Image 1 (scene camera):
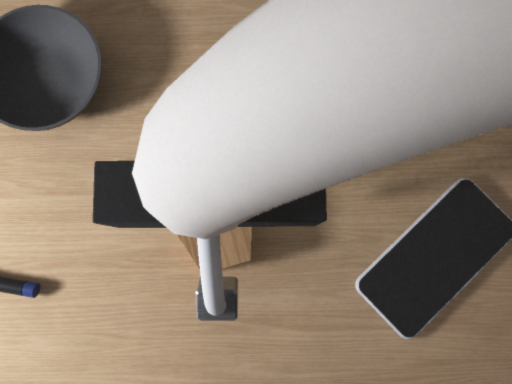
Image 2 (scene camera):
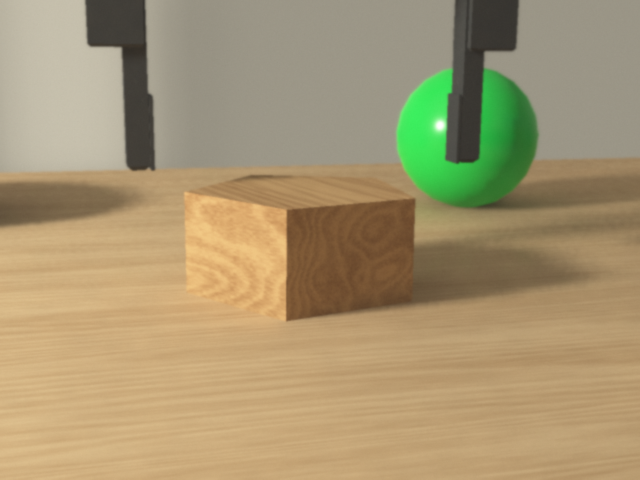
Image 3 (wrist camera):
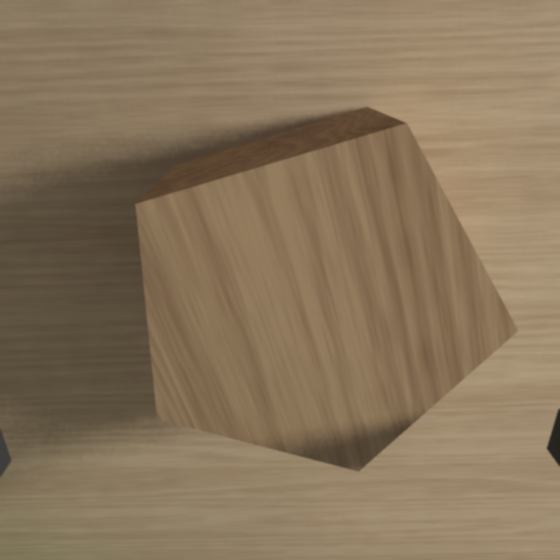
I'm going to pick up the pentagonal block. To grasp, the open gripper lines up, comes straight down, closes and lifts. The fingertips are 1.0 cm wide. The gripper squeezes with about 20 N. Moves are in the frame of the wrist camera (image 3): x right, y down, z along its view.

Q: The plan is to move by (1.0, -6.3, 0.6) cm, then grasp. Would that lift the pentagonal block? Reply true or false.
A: false
